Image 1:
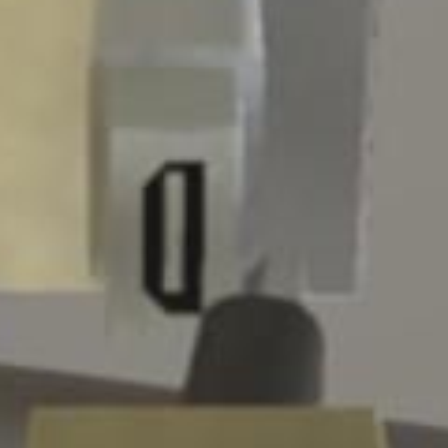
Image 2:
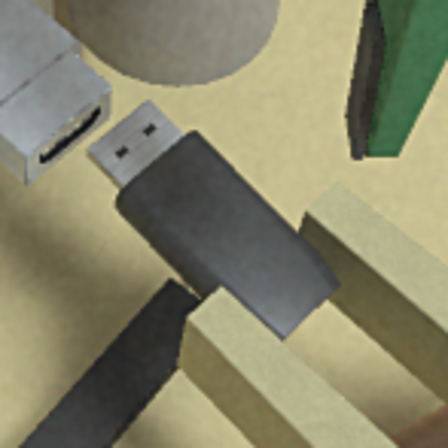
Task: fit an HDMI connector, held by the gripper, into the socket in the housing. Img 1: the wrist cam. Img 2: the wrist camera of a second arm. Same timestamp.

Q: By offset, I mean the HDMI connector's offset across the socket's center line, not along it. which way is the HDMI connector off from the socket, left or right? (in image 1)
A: right

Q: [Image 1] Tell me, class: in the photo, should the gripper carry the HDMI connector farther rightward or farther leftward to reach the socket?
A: It should carry it farther leftward.

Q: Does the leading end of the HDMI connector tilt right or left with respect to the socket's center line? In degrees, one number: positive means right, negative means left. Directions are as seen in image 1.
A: +9

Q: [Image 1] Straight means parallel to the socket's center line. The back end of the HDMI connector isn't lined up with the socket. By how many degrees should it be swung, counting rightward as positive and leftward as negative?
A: +9°

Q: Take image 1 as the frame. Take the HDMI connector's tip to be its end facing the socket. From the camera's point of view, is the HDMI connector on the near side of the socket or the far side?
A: The far side.

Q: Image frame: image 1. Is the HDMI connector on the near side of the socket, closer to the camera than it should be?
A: No
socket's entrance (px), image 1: [173, 238]
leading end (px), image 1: [273, 329]
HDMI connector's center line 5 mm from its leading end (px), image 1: [266, 367]
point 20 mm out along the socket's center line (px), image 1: [170, 395]
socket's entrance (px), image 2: [70, 137]
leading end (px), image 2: [116, 128]
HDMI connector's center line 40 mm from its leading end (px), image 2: [287, 303]
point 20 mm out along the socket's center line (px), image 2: [153, 212]
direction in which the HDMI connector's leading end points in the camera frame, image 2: [-0.68, -0.71, 0.19]
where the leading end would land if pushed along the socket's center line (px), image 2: [85, 101]
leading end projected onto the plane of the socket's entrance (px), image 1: [270, 276]
